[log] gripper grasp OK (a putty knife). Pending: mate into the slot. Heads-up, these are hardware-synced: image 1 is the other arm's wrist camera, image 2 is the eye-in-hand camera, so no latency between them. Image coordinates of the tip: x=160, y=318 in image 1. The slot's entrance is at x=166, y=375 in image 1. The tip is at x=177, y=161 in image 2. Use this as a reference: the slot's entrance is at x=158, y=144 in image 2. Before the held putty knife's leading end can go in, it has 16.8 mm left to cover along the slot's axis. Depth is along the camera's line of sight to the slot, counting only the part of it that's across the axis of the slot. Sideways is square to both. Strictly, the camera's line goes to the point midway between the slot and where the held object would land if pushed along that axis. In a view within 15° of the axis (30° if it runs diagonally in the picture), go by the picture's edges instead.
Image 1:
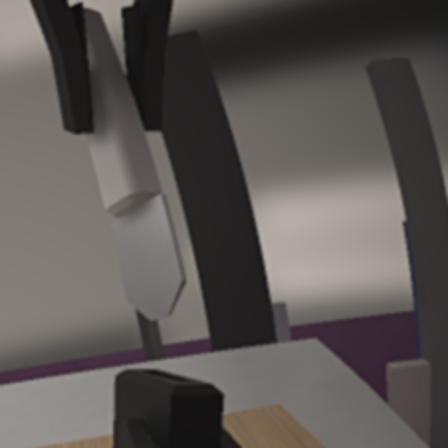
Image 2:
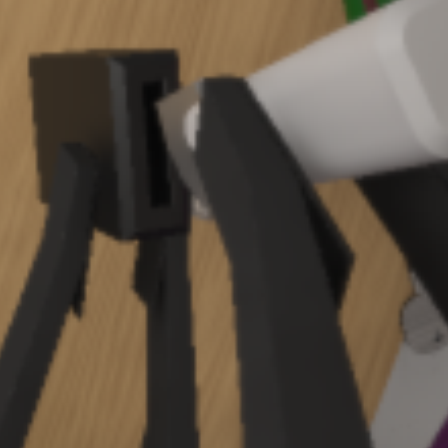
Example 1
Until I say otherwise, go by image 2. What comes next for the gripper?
Swing the putty knife's rear end 8.7° toward the bottom of the picture and 10.4° away from the viewer, pivoting on its tip. Roll it 18.0° clockwise, as seen from its rear end. Move the putty knife 2 mm toward the top of the picture and 2 mm away from the viewer. Then guide it straight in.
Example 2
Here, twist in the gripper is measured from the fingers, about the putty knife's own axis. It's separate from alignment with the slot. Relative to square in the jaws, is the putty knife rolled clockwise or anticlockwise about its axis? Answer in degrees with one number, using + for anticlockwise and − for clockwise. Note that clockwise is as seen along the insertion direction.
21.8
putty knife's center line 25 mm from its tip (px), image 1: x=142, y=235
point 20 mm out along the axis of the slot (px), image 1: x=167, y=307
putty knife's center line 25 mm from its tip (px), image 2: x=214, y=149
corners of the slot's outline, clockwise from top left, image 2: x=143, y=83, x=163, y=81, x=172, y=205, x=151, y=208
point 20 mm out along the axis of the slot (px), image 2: x=196, y=153
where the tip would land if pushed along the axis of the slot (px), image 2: x=145, y=153
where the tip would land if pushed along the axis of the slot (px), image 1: x=159, y=376
